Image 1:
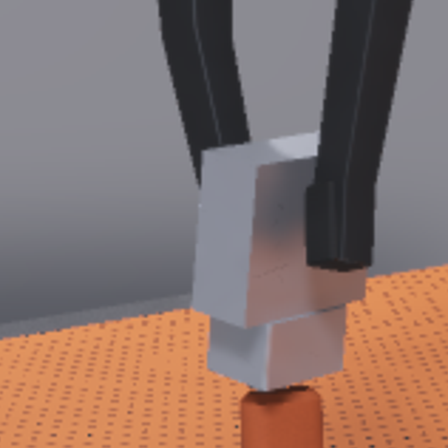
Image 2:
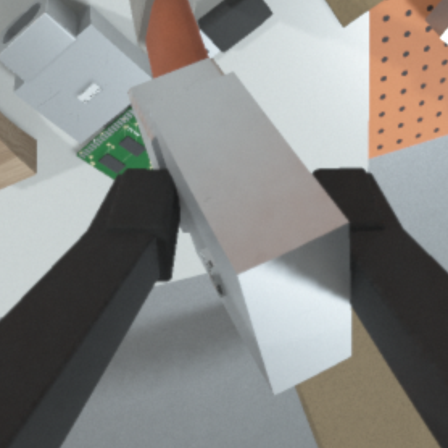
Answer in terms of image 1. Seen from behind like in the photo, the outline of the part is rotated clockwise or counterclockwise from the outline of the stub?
counterclockwise
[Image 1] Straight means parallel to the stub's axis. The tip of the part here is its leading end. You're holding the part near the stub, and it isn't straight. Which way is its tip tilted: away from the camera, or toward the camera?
away
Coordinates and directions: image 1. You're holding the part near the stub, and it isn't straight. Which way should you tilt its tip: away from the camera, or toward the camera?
toward
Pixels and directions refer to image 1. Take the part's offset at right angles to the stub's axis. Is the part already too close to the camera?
No
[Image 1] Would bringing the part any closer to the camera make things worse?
No
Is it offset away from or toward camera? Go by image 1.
Away
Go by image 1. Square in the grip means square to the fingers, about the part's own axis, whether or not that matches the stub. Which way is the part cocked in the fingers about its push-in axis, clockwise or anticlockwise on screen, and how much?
anticlockwise, 8.4°
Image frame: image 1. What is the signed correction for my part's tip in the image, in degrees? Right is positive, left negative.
6.3°
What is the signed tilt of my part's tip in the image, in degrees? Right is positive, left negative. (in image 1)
-6.3°
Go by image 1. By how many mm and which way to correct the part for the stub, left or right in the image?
1.3 mm right
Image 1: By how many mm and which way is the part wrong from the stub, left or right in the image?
1.3 mm left
